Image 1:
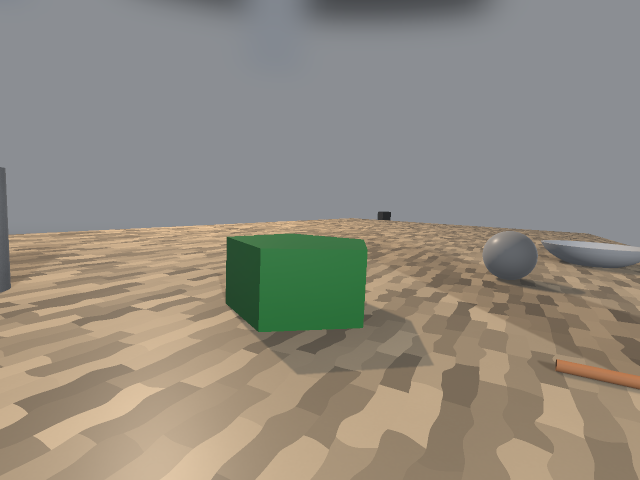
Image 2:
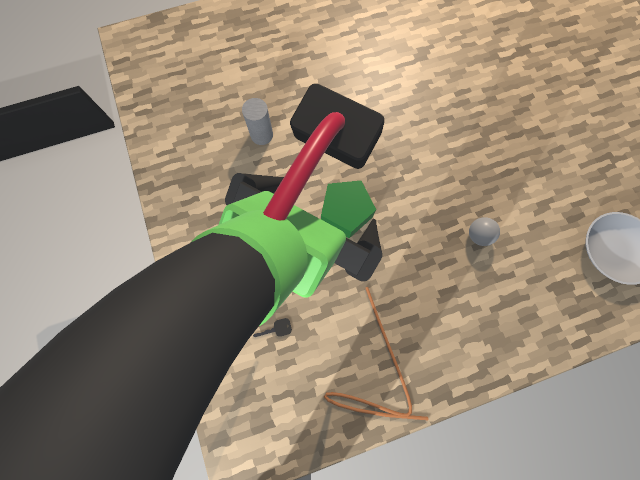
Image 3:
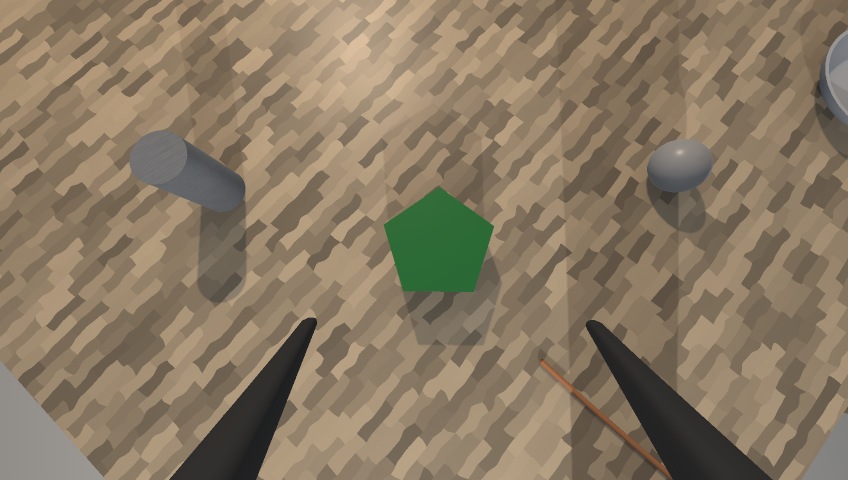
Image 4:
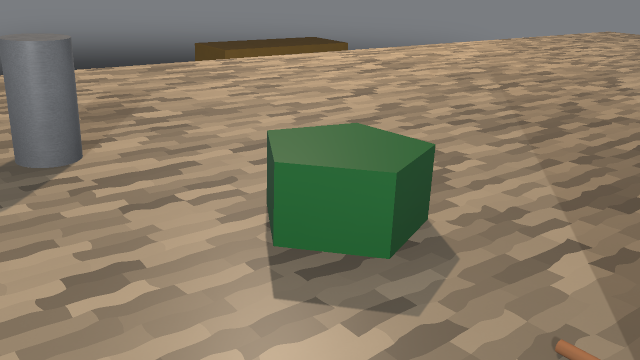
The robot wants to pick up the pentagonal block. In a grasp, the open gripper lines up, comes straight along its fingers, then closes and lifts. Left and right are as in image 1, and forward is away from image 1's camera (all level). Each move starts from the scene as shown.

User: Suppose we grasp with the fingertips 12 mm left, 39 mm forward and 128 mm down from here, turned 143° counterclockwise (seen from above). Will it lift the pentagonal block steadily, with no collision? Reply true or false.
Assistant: true

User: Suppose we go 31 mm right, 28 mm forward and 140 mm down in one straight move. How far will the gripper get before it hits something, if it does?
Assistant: About 128 mm

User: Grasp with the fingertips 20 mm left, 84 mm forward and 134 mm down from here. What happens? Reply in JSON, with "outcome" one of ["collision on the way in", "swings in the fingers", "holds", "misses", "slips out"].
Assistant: {"outcome": "slips out"}

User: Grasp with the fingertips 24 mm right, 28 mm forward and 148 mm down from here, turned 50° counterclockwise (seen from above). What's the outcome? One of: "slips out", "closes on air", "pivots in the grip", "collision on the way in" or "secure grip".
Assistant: slips out

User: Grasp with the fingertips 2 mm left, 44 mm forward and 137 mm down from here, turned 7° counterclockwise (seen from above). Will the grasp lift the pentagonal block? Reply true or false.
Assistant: true

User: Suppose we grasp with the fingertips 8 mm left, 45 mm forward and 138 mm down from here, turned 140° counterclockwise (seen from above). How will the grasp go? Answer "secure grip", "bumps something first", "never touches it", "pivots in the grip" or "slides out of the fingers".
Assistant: secure grip

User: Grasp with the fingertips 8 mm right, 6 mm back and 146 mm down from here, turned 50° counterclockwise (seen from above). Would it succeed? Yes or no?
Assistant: No

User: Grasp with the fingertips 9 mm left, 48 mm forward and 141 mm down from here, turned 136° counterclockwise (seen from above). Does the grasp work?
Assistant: Yes.

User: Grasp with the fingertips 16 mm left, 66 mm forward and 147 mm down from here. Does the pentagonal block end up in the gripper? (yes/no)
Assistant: yes

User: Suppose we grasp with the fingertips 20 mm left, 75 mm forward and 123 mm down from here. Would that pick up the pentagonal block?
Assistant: No.
